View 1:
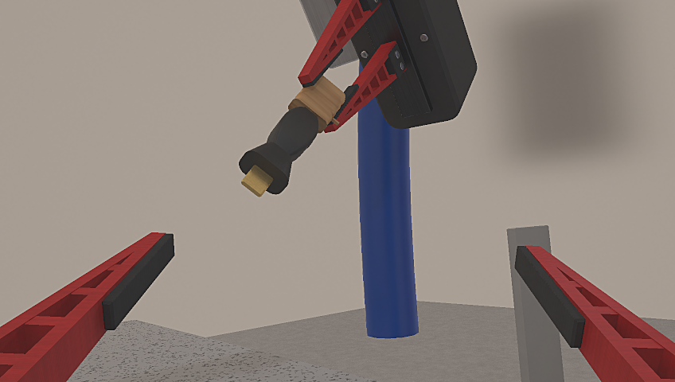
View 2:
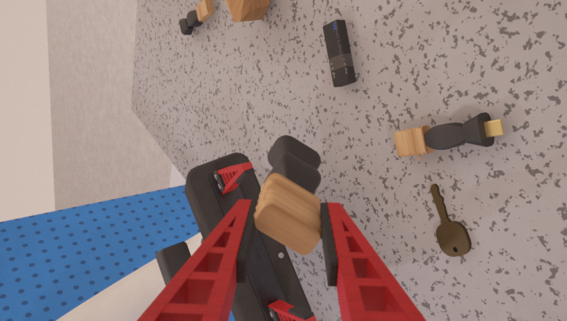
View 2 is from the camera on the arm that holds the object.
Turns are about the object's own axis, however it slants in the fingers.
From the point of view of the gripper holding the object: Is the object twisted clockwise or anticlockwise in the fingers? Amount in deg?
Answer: 30° clockwise
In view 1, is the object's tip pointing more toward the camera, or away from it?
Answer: toward
